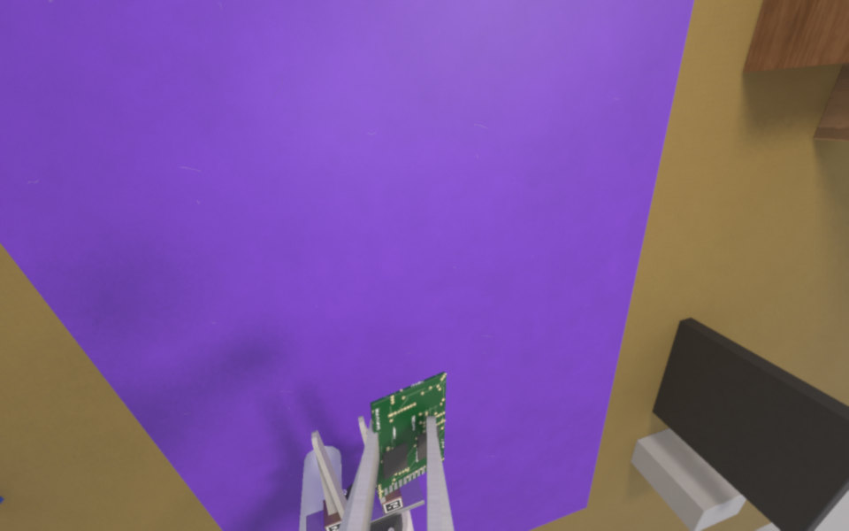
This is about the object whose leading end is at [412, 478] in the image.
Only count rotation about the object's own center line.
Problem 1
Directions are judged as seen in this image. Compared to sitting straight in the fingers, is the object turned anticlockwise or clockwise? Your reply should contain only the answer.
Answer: anticlockwise

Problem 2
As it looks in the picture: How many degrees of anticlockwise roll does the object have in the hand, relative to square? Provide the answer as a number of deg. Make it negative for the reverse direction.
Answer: +32

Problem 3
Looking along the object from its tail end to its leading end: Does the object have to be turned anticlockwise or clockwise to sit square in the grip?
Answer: clockwise

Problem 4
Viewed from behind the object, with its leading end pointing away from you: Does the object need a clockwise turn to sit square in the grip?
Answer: yes
